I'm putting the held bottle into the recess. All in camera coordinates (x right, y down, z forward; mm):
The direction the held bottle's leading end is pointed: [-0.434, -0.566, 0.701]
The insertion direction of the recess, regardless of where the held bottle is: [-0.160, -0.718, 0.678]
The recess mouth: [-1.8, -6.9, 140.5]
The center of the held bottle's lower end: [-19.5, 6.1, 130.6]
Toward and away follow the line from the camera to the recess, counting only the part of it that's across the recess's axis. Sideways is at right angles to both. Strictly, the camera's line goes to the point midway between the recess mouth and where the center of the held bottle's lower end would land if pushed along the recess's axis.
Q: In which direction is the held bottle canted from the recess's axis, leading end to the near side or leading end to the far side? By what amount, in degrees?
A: 6.5° to the far side
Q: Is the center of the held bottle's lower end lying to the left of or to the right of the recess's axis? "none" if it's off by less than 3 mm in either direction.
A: left
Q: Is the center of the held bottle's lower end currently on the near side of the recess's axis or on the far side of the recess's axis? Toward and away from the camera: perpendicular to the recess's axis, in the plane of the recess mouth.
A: far side
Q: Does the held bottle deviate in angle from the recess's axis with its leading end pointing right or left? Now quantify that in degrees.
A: 16.9° left
